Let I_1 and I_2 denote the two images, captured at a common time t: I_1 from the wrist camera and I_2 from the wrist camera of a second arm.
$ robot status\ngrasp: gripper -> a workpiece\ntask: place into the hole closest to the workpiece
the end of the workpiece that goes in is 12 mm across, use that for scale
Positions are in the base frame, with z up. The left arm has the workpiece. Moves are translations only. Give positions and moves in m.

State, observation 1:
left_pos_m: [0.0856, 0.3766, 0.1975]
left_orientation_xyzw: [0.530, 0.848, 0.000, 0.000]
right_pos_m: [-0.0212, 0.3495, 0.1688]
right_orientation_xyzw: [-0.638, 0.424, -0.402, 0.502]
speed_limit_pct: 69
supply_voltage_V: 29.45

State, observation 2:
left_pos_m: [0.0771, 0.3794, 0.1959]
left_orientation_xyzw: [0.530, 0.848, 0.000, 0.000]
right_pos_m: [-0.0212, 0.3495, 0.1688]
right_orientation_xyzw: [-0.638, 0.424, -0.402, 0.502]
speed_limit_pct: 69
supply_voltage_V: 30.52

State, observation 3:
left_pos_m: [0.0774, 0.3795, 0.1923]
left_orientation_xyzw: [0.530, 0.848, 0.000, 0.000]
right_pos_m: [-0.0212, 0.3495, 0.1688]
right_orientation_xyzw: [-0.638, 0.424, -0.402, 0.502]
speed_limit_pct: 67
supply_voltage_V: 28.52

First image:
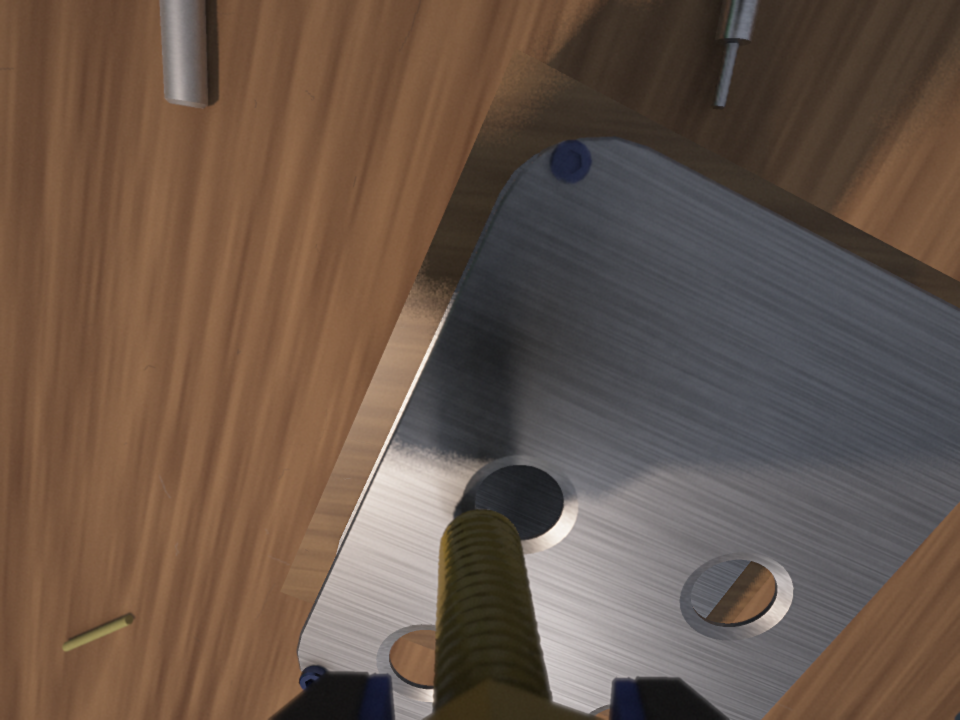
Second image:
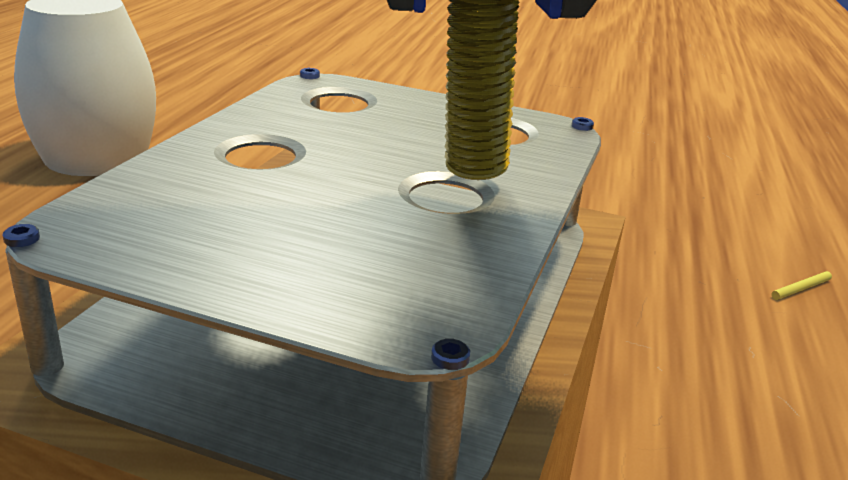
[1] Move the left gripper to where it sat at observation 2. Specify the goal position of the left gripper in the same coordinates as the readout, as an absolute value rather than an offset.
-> [0.0771, 0.3794, 0.1959]

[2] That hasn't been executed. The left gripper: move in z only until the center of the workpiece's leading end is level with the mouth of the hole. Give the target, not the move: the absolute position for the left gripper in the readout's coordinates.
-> [0.0774, 0.3795, 0.1887]

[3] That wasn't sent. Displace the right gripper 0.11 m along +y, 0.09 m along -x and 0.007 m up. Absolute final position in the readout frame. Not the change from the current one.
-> [-0.1112, 0.4595, 0.1758]
